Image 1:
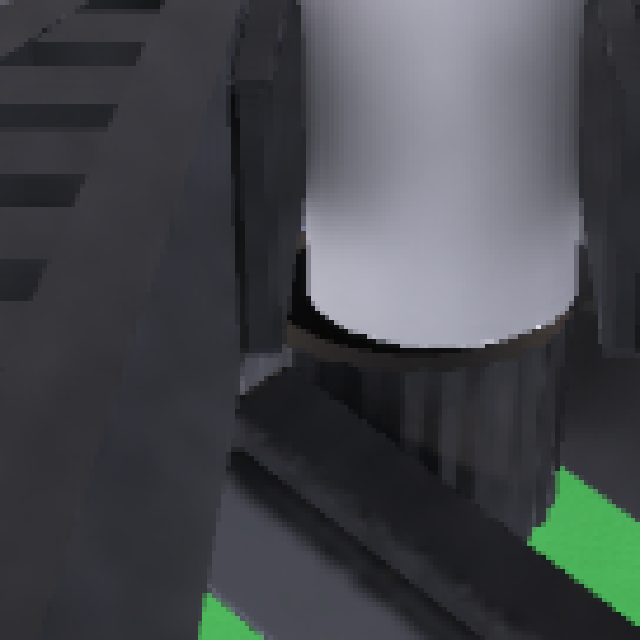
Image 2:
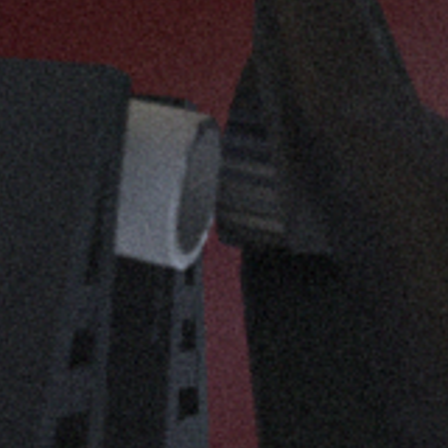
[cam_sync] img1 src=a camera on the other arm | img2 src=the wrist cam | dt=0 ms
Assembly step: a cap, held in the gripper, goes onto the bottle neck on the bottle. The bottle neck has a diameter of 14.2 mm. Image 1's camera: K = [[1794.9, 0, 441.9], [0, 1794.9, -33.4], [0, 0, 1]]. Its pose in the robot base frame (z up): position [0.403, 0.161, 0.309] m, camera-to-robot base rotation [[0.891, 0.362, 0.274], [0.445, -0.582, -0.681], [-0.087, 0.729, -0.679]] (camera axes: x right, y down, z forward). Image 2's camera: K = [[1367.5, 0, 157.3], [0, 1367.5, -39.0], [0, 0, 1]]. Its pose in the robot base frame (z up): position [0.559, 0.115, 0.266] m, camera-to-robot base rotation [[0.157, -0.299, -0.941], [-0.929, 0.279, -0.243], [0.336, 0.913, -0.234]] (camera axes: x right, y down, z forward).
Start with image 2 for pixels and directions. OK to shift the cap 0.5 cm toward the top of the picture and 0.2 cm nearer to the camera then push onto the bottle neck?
No. That move goes the wrong way. Swing the cap's rear end 4° nearer to the camera, pivoting on its leading end. Shift the cap 0.5 cm toward the bottom of the picture and 0.2 cm nearer to the camera. Then guide it straight on.
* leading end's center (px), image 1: (403, 290)
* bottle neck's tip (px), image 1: (442, 288)
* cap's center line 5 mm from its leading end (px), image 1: (398, 370)
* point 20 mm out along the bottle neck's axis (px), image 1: (442, 617)
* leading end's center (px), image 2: (243, 143)
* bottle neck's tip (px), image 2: (199, 192)
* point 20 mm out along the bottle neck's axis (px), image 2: (414, 239)
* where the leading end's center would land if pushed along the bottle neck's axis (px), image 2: (217, 138)
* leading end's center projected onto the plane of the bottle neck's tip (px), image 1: (403, 247)
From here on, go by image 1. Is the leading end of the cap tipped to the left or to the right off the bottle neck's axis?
right
